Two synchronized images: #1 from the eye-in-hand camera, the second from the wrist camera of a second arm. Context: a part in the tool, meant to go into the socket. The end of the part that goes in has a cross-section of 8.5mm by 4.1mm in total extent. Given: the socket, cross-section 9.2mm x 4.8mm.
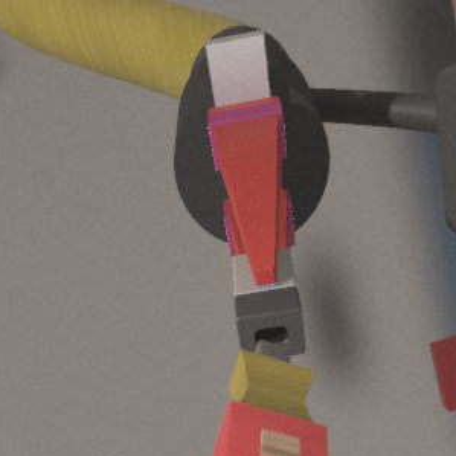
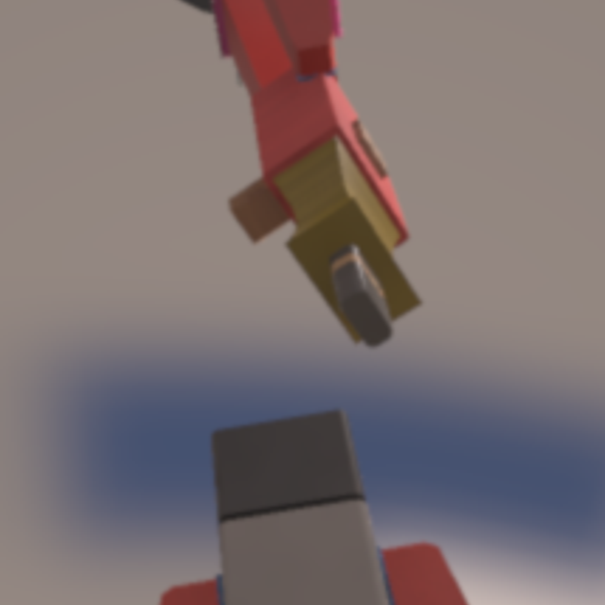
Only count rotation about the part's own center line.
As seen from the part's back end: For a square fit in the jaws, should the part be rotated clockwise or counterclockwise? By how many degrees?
Counterclockwise, 25°
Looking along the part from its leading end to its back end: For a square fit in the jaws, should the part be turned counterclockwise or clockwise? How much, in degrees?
Clockwise, 25°
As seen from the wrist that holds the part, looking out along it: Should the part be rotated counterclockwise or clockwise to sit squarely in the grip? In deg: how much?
Counterclockwise, 25°
